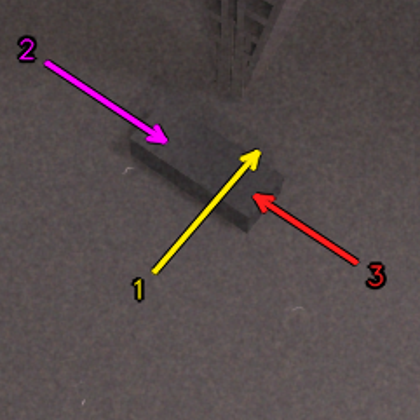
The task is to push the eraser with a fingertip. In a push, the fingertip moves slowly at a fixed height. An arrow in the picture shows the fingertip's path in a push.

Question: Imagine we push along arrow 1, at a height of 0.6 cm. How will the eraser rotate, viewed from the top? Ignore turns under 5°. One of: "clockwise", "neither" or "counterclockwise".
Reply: counterclockwise
